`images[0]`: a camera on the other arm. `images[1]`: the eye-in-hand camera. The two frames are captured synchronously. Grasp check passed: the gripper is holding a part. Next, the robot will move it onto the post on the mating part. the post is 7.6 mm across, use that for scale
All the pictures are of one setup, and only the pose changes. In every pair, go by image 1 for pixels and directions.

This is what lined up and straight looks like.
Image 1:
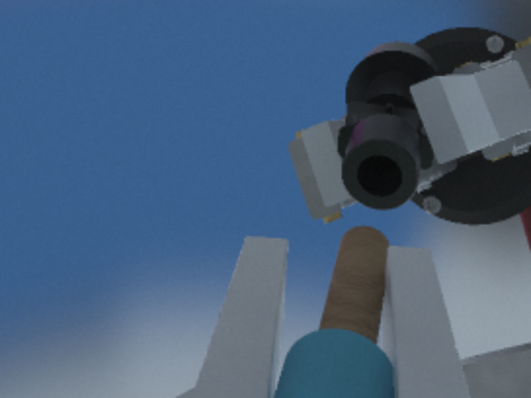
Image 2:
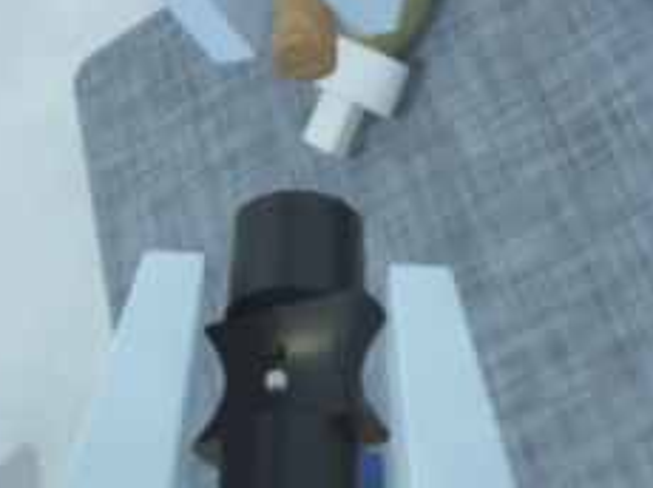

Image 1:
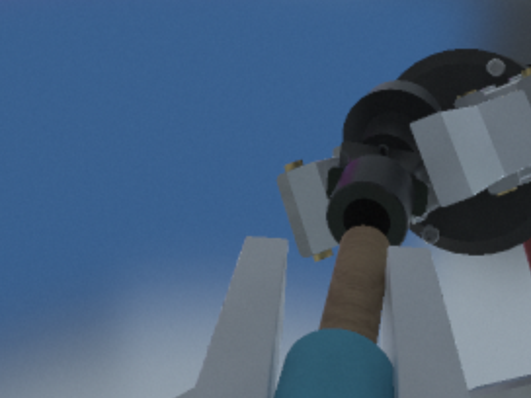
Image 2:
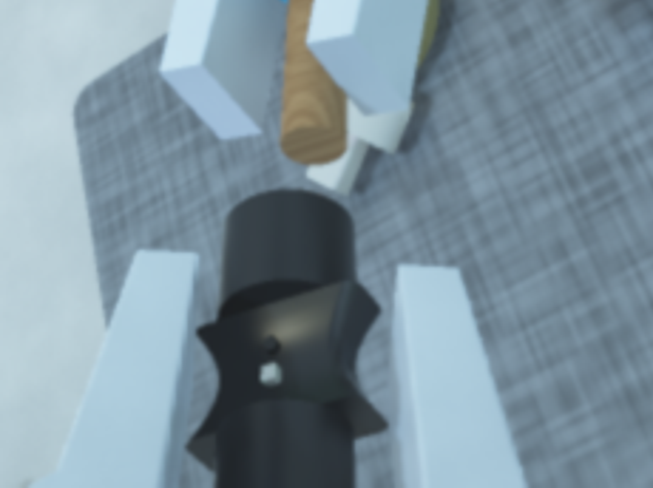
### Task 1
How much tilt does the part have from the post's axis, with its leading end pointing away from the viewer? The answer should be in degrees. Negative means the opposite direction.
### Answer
-3
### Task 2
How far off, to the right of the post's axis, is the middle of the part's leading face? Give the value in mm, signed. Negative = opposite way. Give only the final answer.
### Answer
-0.7
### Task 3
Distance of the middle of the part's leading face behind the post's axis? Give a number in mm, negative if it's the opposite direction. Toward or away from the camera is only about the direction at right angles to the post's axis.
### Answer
3.0
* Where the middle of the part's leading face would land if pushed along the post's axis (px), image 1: (357, 264)
